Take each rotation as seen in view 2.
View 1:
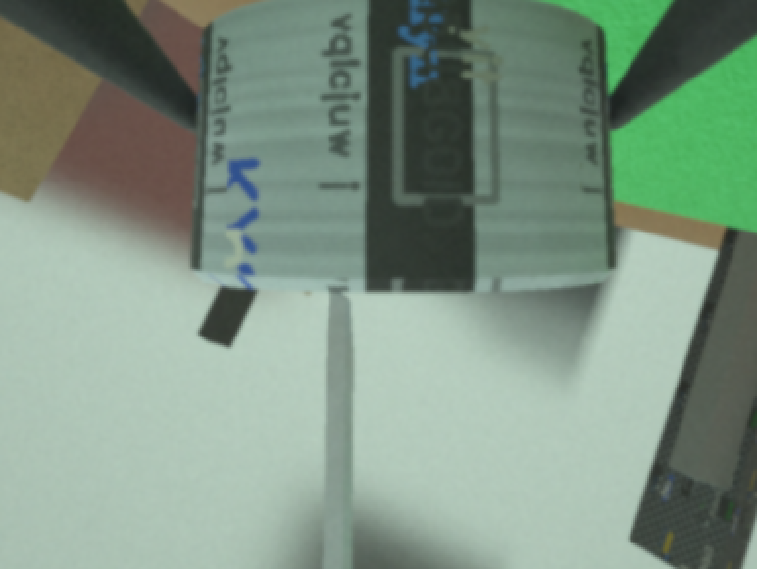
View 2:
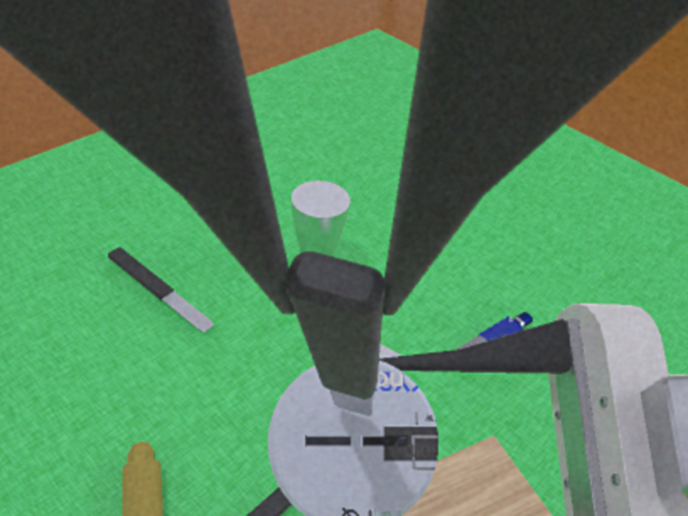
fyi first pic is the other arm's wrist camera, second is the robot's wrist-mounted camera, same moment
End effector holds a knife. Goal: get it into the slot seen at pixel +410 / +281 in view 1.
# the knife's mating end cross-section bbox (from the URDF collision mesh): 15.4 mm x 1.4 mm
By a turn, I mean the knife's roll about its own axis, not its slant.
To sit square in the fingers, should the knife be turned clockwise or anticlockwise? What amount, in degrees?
anticlockwise, 16 degrees
